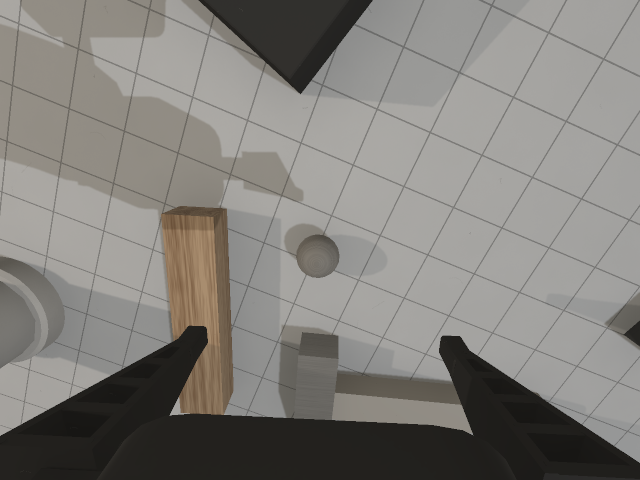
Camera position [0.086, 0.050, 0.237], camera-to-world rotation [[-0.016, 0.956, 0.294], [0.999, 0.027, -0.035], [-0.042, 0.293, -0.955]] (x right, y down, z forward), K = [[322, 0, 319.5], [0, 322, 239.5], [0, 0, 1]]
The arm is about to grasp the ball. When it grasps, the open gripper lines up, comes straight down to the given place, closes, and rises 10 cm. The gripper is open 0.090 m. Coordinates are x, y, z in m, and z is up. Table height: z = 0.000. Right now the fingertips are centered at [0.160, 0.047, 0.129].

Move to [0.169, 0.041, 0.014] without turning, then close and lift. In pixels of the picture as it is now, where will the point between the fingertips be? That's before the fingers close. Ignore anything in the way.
[319, 258]

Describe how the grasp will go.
It's held firmly, and lifts cleanly.

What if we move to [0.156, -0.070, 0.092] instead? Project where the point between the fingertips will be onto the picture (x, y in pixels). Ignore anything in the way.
[93, 281]

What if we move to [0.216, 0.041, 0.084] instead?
[312, 376]
